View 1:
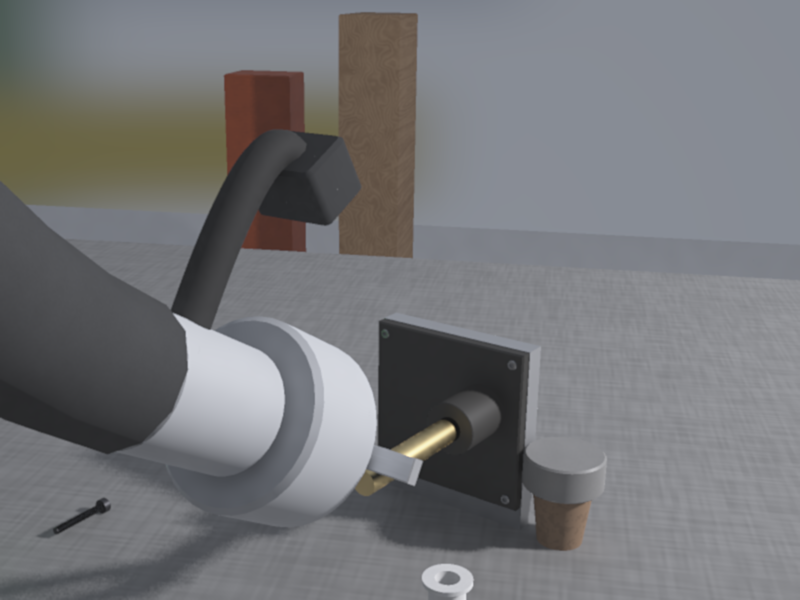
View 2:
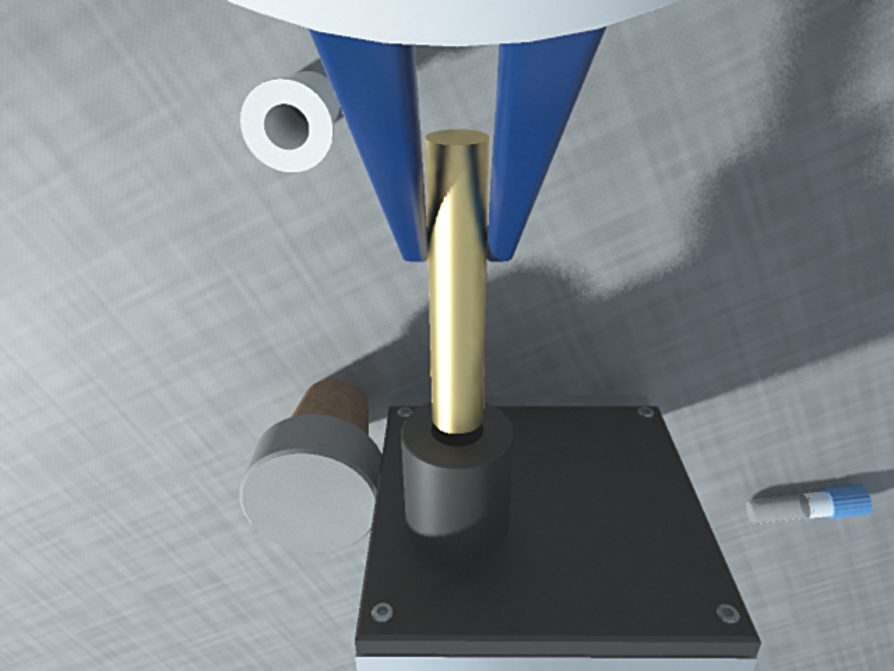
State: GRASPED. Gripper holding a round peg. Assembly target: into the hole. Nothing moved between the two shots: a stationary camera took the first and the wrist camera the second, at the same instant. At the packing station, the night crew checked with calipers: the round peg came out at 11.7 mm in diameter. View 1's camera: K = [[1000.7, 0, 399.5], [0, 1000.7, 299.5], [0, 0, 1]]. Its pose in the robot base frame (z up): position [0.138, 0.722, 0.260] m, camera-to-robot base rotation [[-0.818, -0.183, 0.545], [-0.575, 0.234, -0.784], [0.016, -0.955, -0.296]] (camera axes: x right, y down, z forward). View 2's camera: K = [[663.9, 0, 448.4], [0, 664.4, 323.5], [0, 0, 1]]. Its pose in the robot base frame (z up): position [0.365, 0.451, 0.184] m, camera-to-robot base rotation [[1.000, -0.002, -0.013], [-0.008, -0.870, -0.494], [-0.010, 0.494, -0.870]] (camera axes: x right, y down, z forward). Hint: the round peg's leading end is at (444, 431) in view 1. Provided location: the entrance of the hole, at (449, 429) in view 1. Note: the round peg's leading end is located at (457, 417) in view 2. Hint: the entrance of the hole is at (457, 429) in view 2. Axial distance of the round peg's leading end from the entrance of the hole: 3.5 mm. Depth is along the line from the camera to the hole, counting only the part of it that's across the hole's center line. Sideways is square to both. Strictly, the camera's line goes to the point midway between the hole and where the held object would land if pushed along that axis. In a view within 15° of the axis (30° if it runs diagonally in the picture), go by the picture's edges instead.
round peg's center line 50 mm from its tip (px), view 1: (382, 471)
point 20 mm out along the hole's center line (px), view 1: (425, 443)
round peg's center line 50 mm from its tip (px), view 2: (457, 208)
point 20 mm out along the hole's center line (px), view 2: (457, 356)
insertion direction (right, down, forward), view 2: [0.01, 0.87, 0.49]
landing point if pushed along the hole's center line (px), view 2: (457, 429)
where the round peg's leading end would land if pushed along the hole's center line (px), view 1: (449, 429)
